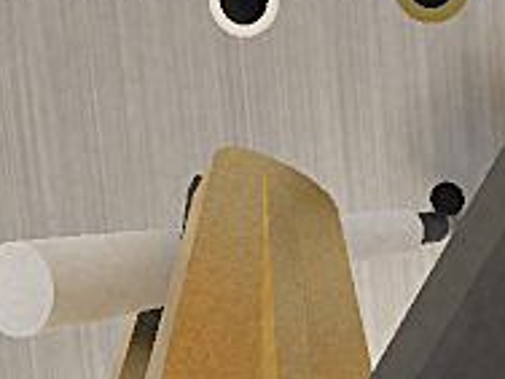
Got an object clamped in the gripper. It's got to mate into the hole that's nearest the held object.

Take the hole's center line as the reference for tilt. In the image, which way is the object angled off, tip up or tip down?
Tip down
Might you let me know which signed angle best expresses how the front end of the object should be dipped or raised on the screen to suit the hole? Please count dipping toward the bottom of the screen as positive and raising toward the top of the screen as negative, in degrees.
-6°
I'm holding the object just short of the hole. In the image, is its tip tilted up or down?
Down
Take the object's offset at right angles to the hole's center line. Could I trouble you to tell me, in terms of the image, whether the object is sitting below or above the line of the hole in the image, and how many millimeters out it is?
Below, 3.2 mm
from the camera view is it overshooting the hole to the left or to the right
to the left
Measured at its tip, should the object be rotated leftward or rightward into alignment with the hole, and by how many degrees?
Leftward, 11°
